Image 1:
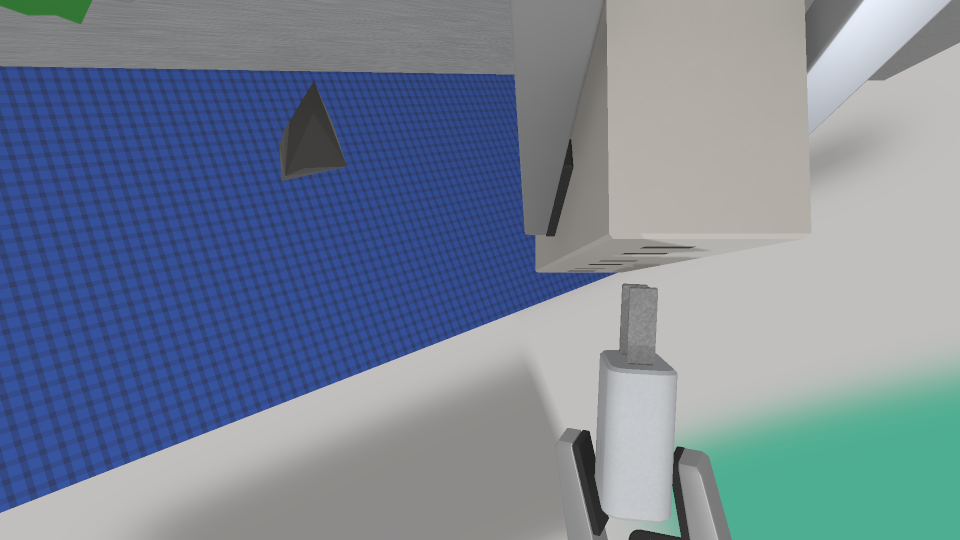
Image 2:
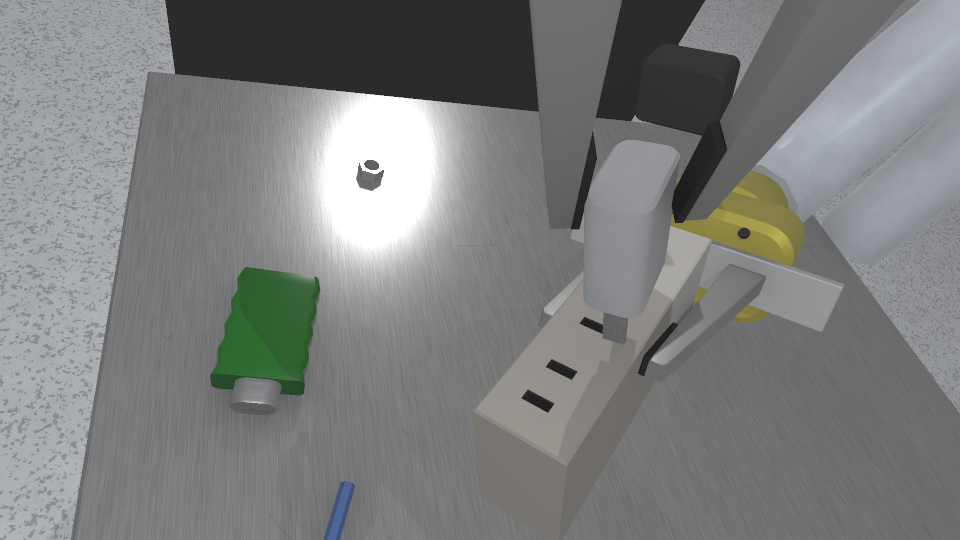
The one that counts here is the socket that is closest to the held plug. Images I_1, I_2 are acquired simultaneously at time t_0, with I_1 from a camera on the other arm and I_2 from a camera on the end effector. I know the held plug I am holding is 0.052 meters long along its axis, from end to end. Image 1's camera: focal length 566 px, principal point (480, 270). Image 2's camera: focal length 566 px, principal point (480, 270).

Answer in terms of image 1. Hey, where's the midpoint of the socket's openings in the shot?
(611, 262)
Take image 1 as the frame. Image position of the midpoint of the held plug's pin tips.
(639, 285)
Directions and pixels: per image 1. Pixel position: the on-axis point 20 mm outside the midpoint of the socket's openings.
(612, 349)
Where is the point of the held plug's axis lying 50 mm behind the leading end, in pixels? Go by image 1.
(630, 488)
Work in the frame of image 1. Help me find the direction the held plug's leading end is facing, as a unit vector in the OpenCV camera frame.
[0.04, -1.00, -0.03]
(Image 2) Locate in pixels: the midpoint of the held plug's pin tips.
(621, 324)
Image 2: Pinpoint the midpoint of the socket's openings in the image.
(603, 312)
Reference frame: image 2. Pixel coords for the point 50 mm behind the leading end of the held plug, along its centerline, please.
(632, 180)
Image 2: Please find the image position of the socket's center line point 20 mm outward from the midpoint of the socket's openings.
(610, 262)
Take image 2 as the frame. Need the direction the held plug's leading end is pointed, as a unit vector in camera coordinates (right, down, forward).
[0.12, 0.72, 0.69]
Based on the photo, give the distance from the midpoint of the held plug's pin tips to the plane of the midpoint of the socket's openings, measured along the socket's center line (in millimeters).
5.1 mm
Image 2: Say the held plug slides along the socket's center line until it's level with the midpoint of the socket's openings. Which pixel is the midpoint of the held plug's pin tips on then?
(619, 336)
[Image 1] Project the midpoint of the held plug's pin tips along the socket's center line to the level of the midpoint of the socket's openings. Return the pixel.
(638, 264)
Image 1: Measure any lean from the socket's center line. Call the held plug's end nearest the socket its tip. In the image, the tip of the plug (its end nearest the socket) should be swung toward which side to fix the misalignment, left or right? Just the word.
left
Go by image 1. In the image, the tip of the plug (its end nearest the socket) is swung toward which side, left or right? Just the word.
right
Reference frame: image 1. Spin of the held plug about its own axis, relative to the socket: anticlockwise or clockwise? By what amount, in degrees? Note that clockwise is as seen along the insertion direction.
Anticlockwise, 7 degrees
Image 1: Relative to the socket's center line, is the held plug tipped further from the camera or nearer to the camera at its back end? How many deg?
Further, 4 degrees
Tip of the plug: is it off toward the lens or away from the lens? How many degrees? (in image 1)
Toward the lens, 4°
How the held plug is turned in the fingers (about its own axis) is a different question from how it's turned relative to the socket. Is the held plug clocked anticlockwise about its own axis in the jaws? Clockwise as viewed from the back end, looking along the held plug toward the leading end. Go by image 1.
No
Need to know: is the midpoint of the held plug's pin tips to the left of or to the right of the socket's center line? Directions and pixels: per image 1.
Right
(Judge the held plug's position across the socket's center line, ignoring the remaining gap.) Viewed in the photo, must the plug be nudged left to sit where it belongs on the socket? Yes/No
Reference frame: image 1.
Yes
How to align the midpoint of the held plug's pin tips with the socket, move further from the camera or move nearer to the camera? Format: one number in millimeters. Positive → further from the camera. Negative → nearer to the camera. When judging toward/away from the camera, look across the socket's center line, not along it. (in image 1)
-8.1
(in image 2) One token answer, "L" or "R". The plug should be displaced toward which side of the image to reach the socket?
L
